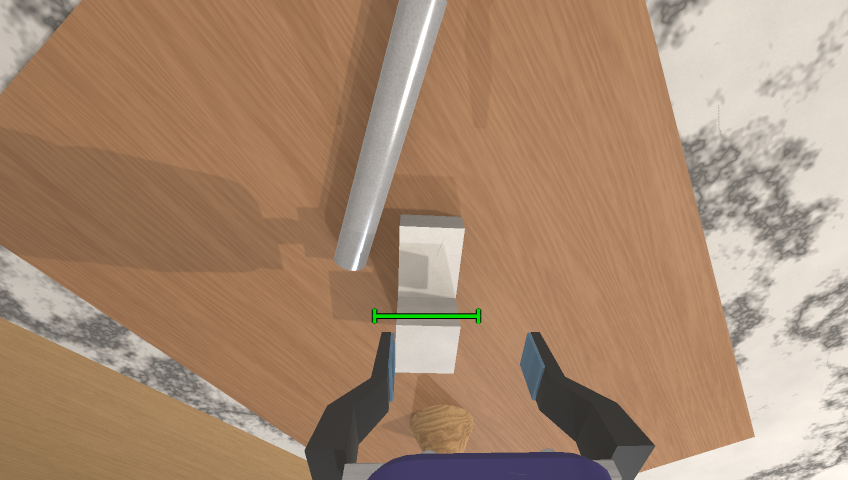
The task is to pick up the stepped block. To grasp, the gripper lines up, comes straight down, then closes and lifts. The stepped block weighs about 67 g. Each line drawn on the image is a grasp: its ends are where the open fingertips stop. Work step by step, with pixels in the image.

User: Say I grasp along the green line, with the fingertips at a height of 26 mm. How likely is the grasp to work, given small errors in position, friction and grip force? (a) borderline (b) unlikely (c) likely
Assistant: Open fingertips: (374, 315) and (478, 316)
Way in: clear.
The fingers overlap it by 13 mm from their tips.
Width at the pads: 34 mm
Once gripped, the pads press on it head-on.
Weight: about 67 g
Center of mass: (426, 304), 1 mm horizontally from the middle of where it's gripped
The pads can hold that.
Answer: c
